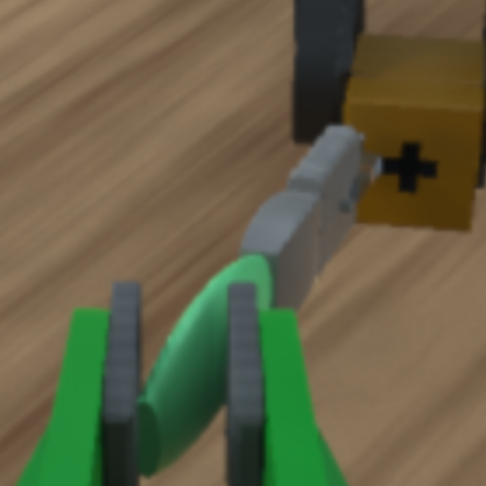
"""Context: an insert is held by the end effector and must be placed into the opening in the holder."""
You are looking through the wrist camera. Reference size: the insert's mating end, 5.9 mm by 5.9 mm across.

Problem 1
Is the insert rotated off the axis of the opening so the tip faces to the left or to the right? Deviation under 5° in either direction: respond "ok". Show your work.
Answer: Tip at [355, 158]
50 mm back along its center line: [189, 381]
If it were straight, that would be at [312, 392]
The difference has a component of 124.0 px to the left
At about 12.08 px/mm, that's 124.0 / 12.08 = 10.3 mm
Its rear end leans asin(10.3 / 50) = 12° that way, so its tip points to the right
=> right
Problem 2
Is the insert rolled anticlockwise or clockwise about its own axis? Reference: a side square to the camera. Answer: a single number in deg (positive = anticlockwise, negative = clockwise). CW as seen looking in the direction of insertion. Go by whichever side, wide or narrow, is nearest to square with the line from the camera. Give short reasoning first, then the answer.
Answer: Across its tip, its midline runs from [329, 153] to [381, 162]
Square to the camera, that would run from [333, 141] to [377, 174]
So it's rolled about 30° anticlockwise
=> 30
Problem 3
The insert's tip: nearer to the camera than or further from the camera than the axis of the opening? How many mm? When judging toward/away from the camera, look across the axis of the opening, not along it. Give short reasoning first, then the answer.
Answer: Tip at [355, 158], opening at [409, 167]
Gap along the axis ≈ 2.5 mm
Pushed straight in, it lands at [356, 149]
Its miss has a component of 11.2 px nearer to the camera
Scale that way ≈ 8.45 px/mm
Offset = 11.2 / 8.45 = 1.3 mm
=> nearer, 1.3 mm
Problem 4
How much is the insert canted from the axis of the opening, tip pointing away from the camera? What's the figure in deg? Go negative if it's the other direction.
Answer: -1
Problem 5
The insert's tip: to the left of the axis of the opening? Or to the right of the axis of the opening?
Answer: left
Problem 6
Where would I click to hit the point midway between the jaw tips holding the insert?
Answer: [183, 358]
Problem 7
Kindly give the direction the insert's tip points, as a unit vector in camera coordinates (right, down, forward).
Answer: [0.36, -0.47, 0.81]
